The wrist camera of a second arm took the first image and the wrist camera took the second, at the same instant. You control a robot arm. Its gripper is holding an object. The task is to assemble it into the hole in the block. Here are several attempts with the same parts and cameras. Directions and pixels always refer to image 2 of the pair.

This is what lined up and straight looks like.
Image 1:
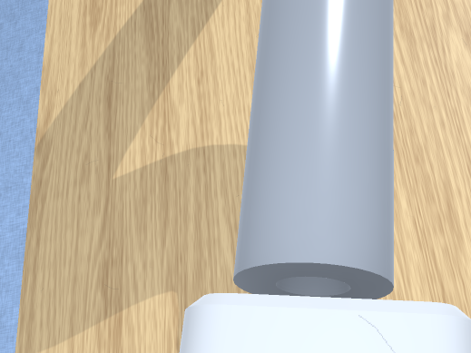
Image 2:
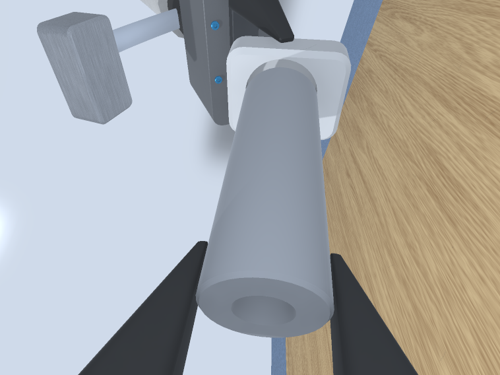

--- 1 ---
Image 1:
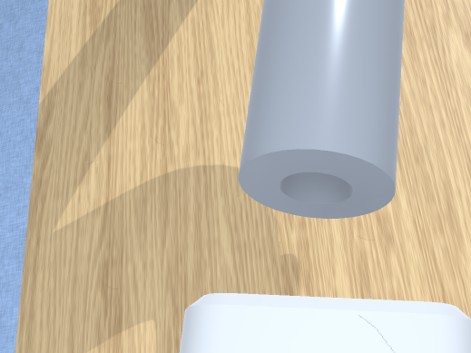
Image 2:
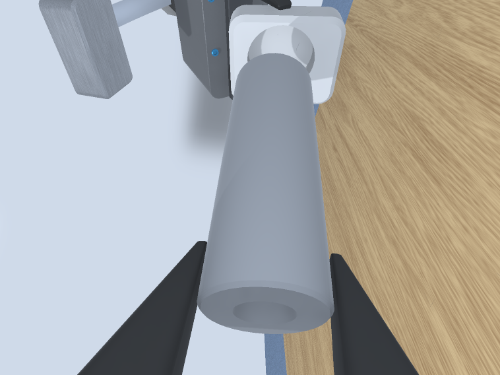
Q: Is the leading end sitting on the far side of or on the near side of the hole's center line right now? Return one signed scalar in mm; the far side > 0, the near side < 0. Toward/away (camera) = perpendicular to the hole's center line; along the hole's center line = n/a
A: -0.7
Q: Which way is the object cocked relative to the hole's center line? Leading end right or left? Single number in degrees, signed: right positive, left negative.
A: 2.3
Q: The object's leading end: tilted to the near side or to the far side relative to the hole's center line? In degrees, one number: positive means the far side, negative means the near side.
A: -2.1
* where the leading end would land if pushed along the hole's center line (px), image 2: [272, 59]

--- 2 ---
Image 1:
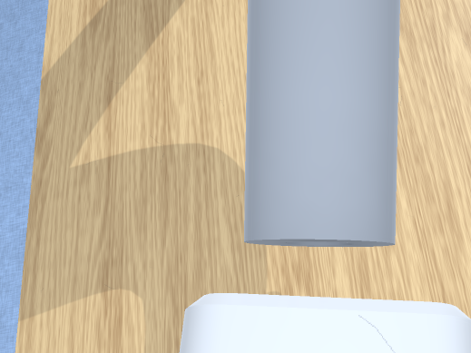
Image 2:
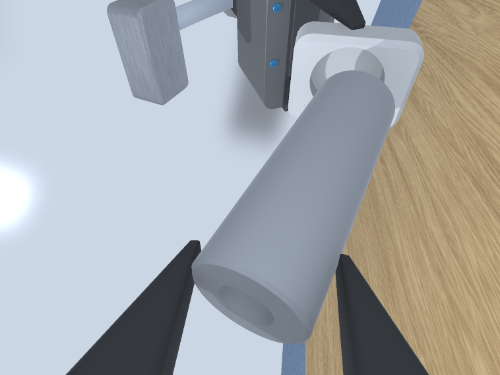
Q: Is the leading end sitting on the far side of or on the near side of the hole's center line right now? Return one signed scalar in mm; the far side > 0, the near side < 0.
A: 1.6
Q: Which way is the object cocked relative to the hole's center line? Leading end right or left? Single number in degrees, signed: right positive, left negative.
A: 16.6
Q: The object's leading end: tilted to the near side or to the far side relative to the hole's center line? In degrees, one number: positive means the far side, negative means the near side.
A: 5.7
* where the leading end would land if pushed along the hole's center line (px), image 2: [352, 84]
